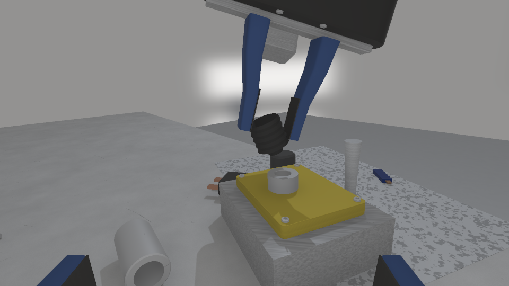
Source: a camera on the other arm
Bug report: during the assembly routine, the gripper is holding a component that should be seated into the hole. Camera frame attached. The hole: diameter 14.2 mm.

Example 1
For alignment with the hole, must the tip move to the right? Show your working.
Tip at (275, 151), hole at (282, 173)
Gap along the axis ≈ 20.1 mm
Pushed straight in, it lands at (276, 173)
Its miss has a component of 6.5 px to the left
Scale that way ≈ 1.15 px/mm
Offset = 6.5 / 1.15 = 5.7 mm
Final answer: yes
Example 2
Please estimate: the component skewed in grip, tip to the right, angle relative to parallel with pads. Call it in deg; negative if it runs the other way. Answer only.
+37
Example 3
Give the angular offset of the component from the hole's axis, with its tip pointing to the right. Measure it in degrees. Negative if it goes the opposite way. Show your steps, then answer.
Tip at (275, 151)
30 mm back along its center line: (262, 120)
If it were straight, that would be at (275, 116)
The difference has a component of 12.4 px to the left
At about 1.22 px/mm, that's 12.4 / 1.22 = 10.2 mm
Its tail end leans asin(10.2 / 30) = 20° that way, so its tip points to the right
Final answer: +20
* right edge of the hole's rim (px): (290, 173)
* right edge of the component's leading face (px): (283, 149)
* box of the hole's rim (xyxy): [274, 170, 290, 176]
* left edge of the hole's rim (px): (274, 173)
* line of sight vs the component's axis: 67 degrees
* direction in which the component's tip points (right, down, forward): [0.38, 0.86, 0.33]
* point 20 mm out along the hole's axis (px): (282, 151)
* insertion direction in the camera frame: [0.04, 0.97, 0.25]
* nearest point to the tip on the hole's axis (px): (282, 151)
